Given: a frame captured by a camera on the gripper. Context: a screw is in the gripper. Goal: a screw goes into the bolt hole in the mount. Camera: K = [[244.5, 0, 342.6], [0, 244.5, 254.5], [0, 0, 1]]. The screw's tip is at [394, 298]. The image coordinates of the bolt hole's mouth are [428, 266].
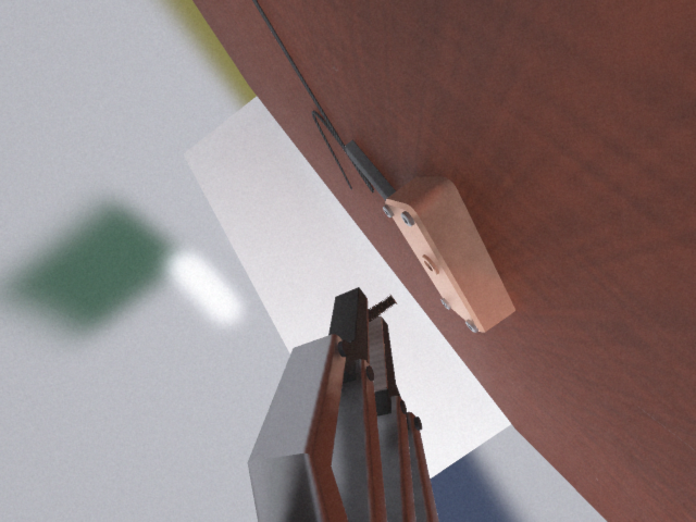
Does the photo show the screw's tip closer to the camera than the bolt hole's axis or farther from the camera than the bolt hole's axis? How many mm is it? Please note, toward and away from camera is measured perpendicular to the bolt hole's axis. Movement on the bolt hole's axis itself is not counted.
Can't tell exactly from this view: somewhere between 8.0 mm closer and 3.0 mm farther. A closer look or another angle would help.
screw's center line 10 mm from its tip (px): [376, 310]
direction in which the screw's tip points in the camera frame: [0.82, -0.57, -0.06]
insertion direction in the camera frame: [0.80, -0.59, -0.05]
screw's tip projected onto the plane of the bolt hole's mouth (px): [433, 270]
